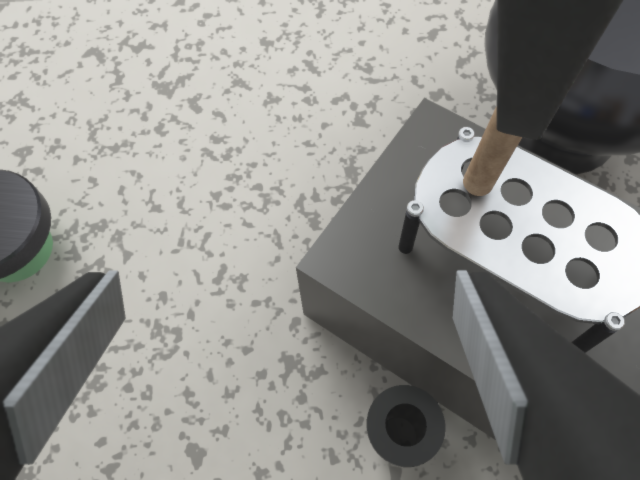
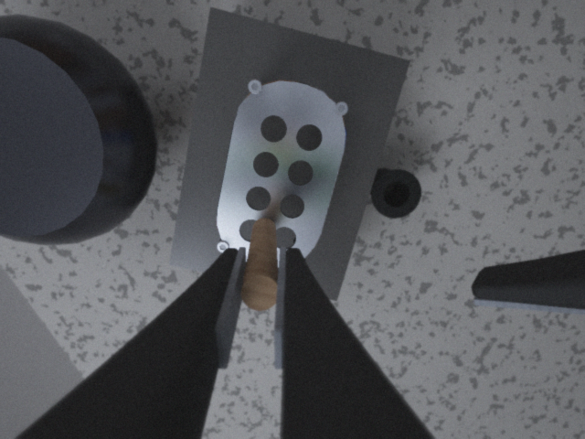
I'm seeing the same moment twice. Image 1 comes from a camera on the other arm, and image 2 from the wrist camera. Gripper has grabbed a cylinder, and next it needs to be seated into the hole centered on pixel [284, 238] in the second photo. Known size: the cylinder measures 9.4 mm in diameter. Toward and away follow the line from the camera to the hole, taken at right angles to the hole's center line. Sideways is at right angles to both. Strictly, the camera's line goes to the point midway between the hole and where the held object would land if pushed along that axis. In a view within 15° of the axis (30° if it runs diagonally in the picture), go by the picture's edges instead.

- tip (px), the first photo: [478, 182]
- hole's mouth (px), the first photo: [455, 202]
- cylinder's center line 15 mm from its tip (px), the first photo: [491, 157]
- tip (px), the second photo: [264, 229]
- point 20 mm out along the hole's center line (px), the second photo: [283, 256]
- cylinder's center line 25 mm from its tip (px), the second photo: [263, 248]
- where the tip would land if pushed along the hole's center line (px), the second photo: [264, 227]
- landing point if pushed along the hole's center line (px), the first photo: [476, 186]
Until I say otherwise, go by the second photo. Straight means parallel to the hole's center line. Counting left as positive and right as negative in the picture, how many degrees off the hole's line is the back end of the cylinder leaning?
-2°
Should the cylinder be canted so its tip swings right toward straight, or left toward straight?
Right
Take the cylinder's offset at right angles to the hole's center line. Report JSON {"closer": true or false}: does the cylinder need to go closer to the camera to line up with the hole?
{"closer": false}
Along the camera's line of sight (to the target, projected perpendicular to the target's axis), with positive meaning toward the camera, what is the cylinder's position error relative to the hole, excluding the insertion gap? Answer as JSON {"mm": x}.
{"mm": 3.6}
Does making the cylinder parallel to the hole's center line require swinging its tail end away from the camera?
yes
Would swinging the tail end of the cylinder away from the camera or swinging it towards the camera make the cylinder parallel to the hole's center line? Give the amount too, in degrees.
3 degrees away
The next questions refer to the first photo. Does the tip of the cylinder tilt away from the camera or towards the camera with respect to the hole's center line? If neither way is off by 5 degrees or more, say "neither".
neither
